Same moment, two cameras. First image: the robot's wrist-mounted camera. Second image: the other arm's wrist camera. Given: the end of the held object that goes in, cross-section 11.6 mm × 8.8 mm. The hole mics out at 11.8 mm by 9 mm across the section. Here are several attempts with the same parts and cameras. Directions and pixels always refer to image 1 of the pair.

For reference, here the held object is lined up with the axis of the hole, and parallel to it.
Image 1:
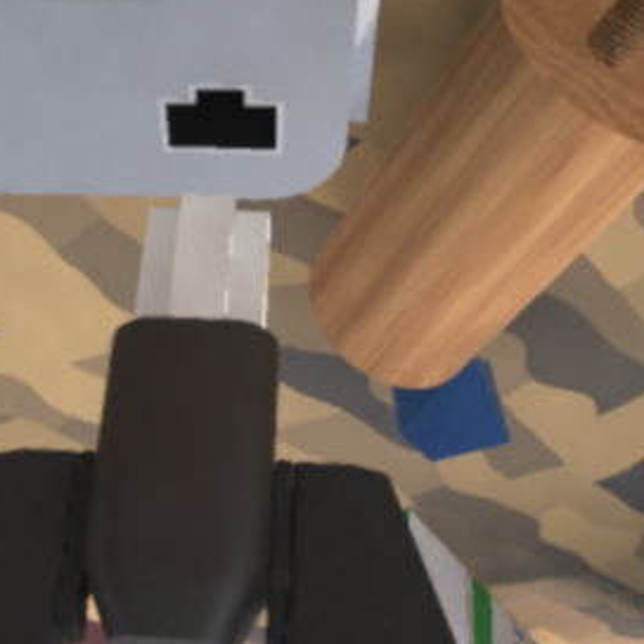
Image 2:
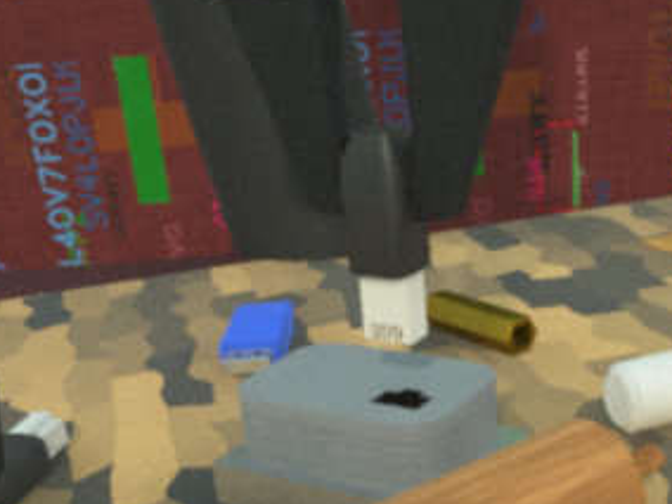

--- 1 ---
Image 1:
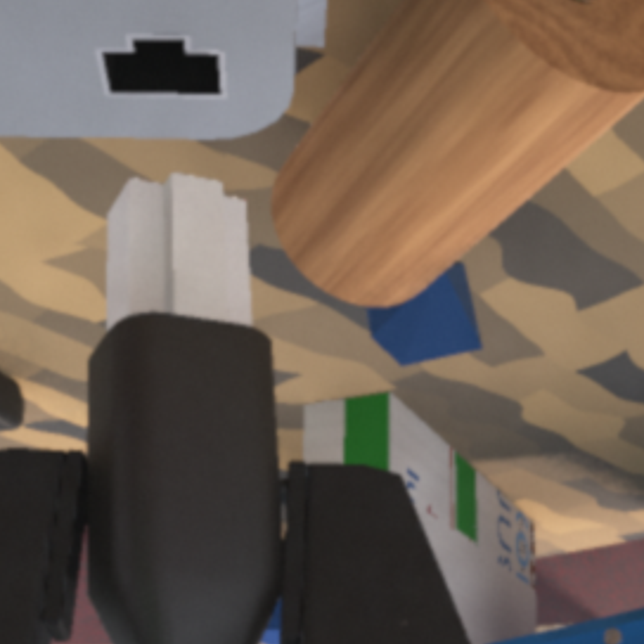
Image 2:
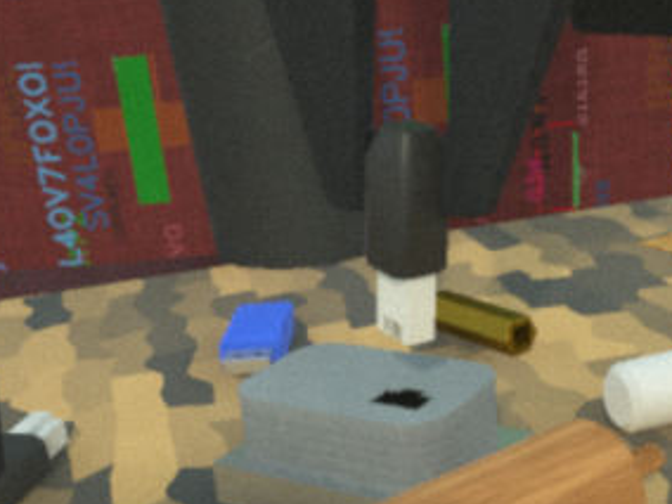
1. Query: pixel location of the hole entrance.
x=162, y=73
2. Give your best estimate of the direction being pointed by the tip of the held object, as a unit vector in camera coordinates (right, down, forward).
[-0.05, -0.93, 0.37]

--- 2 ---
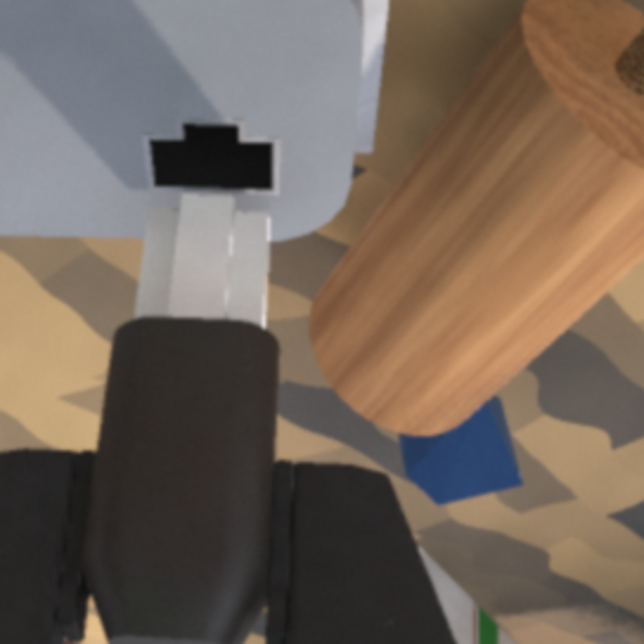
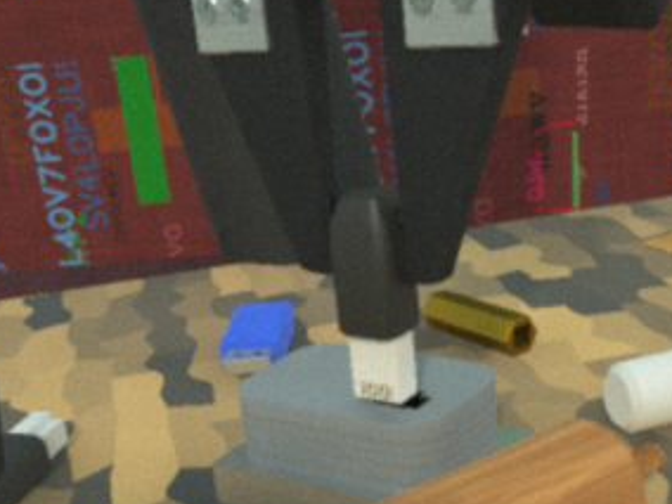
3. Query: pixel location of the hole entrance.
x=212, y=164
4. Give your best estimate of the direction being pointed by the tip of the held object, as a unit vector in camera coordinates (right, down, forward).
[0.06, -0.86, 0.51]
